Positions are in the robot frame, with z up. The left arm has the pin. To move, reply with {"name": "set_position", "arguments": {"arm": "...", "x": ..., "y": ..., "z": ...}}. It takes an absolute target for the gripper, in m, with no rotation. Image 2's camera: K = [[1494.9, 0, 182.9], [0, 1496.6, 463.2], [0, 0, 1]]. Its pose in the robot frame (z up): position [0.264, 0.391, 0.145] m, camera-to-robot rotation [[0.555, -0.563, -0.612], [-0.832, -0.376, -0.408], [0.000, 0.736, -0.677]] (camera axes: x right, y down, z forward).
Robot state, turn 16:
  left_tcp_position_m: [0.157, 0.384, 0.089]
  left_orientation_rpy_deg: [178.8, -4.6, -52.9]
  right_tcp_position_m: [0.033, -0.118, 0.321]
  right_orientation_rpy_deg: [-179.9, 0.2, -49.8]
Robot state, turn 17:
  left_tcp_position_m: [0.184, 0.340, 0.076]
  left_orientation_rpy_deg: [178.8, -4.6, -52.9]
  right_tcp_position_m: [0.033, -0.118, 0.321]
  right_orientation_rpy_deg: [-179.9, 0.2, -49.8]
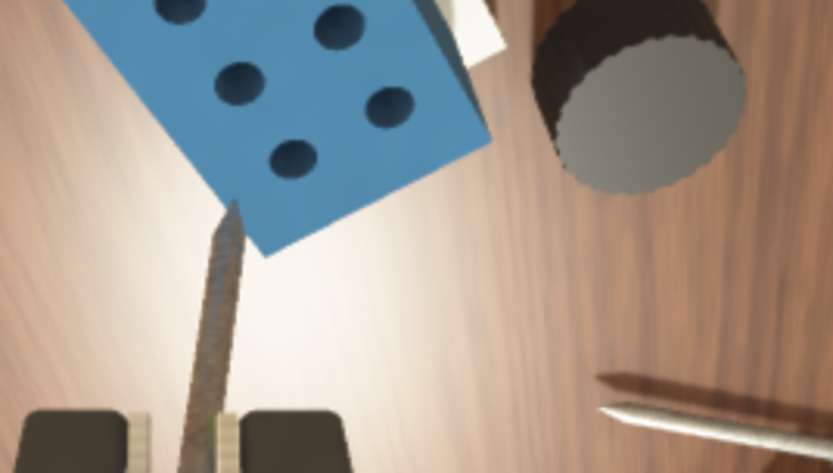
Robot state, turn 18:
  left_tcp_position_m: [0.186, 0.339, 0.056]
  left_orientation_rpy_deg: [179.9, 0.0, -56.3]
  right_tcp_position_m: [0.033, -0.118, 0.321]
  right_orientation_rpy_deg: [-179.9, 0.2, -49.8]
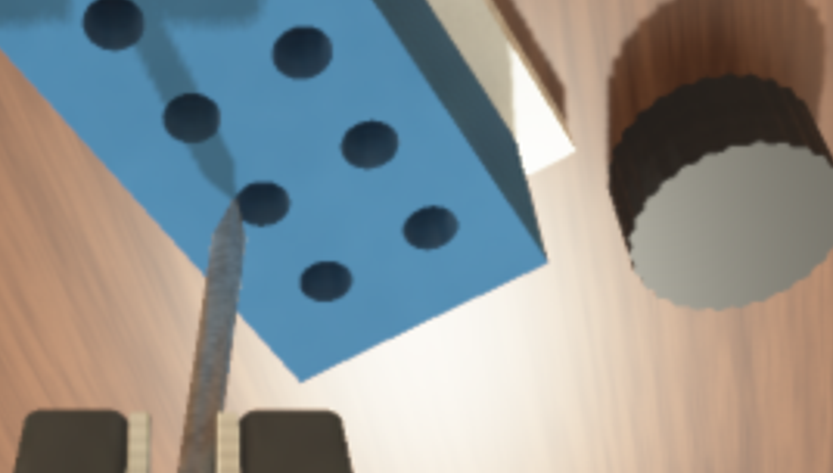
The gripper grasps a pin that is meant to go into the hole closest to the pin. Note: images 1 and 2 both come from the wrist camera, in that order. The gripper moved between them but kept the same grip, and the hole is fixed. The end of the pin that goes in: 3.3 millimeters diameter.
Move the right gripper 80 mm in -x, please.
{"name": "set_position", "arguments": {"arm": "right", "x": -0.047, "y": -0.118, "z": 0.321}}
